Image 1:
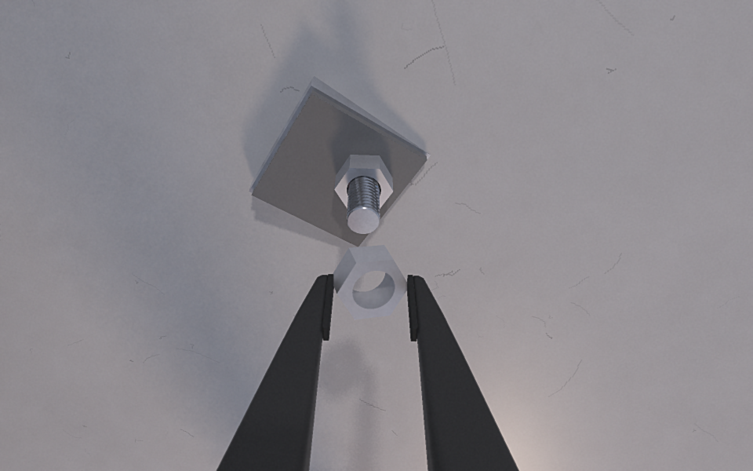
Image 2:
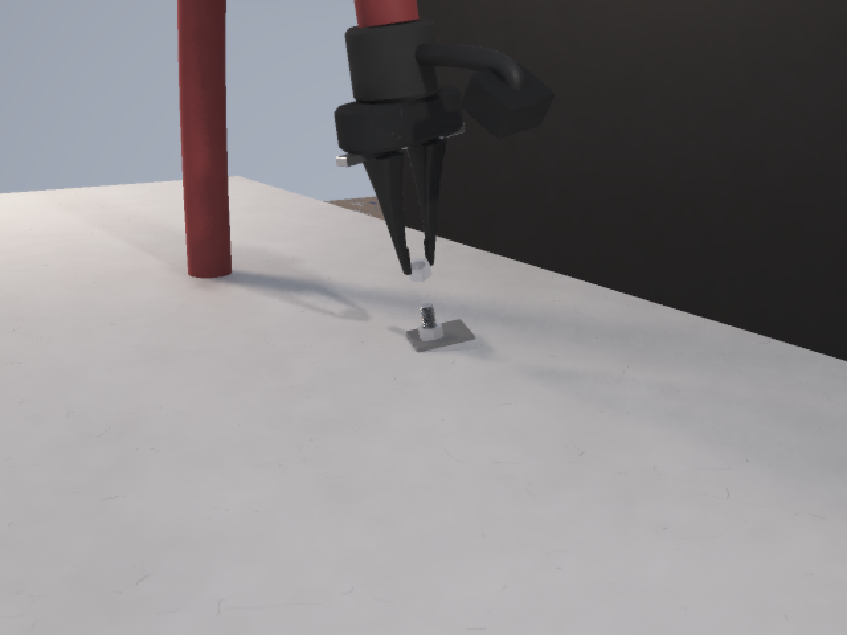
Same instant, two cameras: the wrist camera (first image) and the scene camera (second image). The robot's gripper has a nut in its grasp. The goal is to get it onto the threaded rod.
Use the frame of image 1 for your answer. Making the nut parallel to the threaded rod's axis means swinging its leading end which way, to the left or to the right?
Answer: right

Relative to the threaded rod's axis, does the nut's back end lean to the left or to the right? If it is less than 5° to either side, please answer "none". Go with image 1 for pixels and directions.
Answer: right

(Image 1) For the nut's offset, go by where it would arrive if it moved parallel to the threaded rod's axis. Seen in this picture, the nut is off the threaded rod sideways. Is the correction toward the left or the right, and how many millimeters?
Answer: Toward the left, 0.8 mm

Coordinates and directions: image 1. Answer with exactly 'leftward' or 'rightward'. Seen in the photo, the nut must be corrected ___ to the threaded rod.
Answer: leftward

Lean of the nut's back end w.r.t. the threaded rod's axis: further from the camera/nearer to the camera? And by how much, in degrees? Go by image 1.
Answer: nearer, 12°

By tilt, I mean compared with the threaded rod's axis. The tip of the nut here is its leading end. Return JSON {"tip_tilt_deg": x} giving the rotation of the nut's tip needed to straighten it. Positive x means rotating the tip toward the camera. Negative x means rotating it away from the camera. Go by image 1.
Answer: {"tip_tilt_deg": 12}

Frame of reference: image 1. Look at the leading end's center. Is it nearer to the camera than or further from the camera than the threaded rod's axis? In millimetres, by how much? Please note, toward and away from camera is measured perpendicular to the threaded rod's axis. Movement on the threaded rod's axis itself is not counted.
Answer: further, 0.2 mm
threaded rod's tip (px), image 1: [363, 221]
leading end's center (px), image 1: [365, 273]
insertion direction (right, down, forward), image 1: [0.00, -0.62, 0.79]
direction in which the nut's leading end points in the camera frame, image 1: [-0.26, -0.43, 0.87]
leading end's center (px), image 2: [420, 275]
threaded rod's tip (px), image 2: [426, 304]
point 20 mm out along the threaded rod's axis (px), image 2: [421, 278]
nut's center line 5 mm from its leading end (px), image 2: [418, 269]
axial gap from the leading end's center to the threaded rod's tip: 22.5 mm
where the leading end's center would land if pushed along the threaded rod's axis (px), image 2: [425, 305]
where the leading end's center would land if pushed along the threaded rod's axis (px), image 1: [366, 221]

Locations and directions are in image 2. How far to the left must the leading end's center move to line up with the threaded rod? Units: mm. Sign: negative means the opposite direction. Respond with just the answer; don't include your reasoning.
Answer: -0.7
